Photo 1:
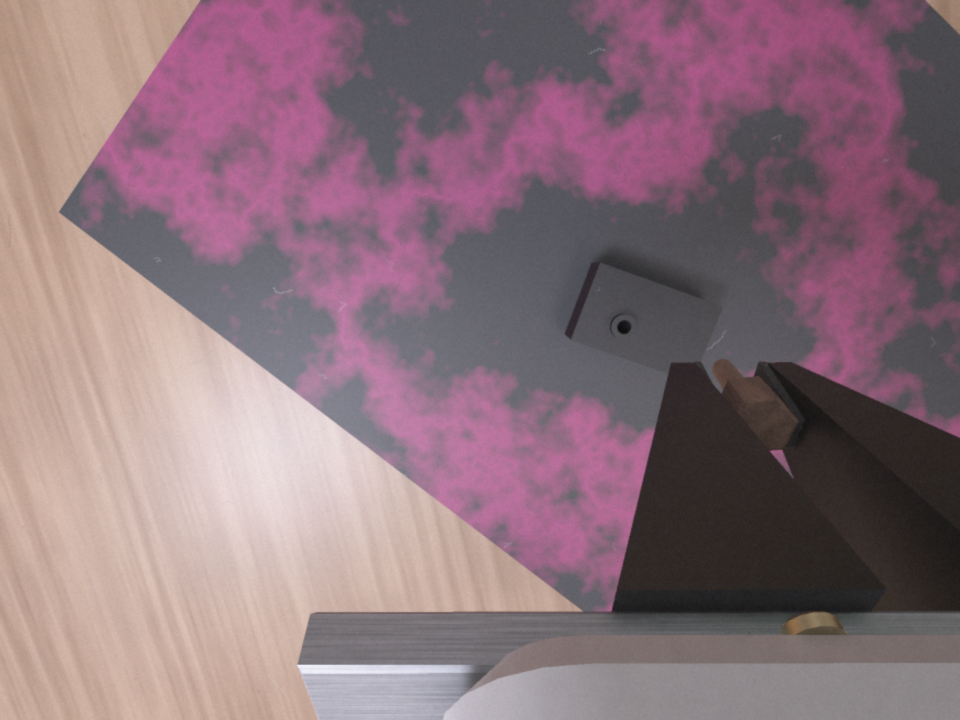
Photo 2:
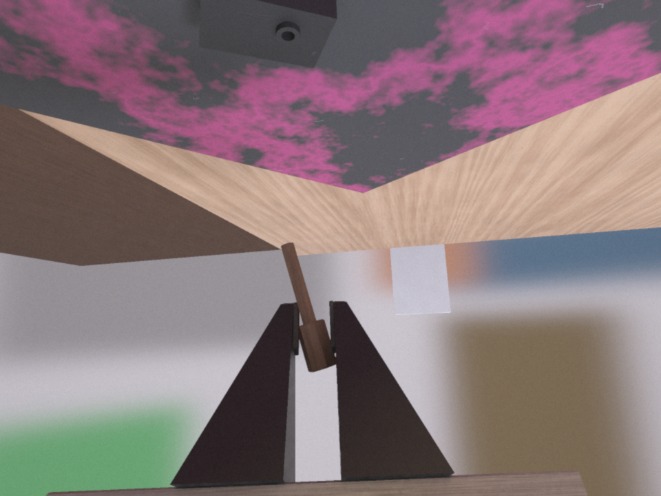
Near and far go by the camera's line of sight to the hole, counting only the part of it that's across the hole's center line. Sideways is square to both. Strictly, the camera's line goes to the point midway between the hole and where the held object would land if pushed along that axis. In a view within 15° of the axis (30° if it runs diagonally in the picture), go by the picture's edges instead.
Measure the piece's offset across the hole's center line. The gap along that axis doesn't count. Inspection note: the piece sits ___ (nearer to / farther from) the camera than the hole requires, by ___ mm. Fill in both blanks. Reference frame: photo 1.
Farther from, 1.7 mm
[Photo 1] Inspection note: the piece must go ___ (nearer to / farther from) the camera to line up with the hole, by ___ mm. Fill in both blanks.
Nearer to, 1.7 mm
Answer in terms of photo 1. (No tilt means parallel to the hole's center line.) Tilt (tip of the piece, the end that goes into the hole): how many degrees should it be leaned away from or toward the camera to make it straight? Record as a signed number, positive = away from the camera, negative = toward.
-13°
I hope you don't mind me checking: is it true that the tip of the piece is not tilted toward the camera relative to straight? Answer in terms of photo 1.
Yes
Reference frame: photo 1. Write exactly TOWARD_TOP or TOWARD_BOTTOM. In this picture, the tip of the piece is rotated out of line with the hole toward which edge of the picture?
TOWARD_TOP
